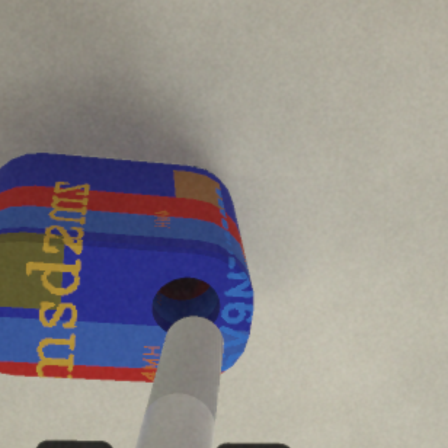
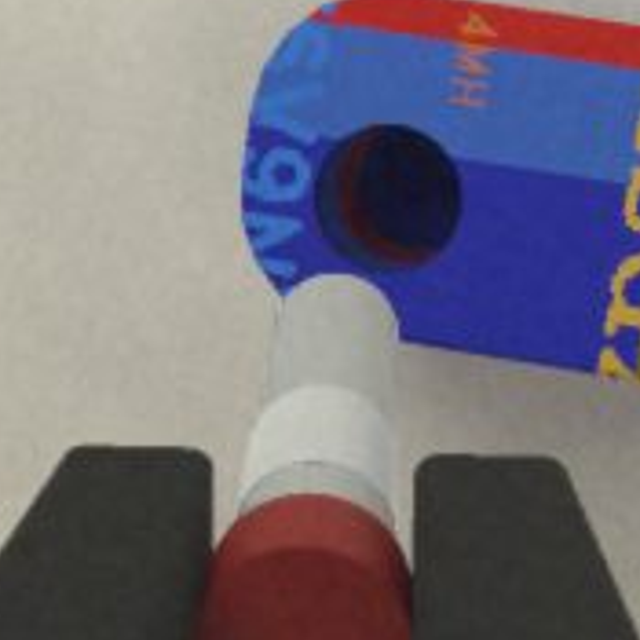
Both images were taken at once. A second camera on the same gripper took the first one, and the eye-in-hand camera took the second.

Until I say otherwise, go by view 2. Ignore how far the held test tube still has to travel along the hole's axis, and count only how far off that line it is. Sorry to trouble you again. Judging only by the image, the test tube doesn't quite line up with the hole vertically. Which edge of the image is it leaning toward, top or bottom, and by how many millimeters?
Bottom, 8 mm
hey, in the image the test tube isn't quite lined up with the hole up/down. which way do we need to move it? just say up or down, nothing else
up
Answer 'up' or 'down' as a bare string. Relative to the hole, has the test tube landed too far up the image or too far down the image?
down
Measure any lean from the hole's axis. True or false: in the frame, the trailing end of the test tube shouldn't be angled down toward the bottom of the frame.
True
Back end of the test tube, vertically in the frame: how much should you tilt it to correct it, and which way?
10°, up
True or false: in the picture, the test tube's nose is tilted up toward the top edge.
True
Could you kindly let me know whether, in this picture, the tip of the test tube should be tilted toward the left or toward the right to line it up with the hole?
The tip should be tilted toward the right.
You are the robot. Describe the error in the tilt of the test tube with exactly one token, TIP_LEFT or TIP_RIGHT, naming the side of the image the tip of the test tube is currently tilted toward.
TIP_LEFT
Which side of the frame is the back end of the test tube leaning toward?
Right
